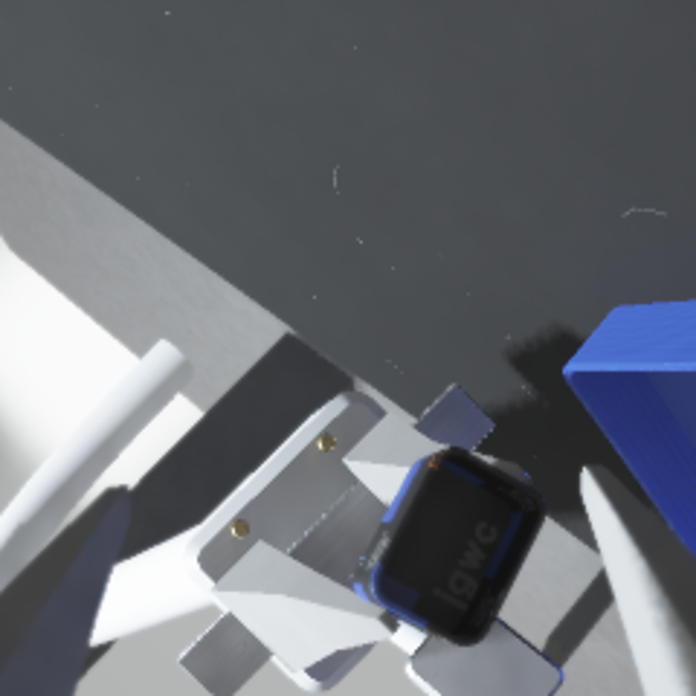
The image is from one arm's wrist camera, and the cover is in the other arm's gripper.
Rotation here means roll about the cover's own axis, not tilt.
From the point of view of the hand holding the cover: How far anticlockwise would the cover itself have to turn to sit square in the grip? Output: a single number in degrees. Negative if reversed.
16
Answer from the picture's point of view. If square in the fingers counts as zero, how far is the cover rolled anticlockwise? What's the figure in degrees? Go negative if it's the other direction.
16
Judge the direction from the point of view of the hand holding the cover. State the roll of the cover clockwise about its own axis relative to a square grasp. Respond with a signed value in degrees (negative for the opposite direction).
16
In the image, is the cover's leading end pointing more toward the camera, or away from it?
toward
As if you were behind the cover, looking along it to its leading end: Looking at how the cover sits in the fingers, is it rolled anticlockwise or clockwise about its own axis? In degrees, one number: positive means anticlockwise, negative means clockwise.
-16
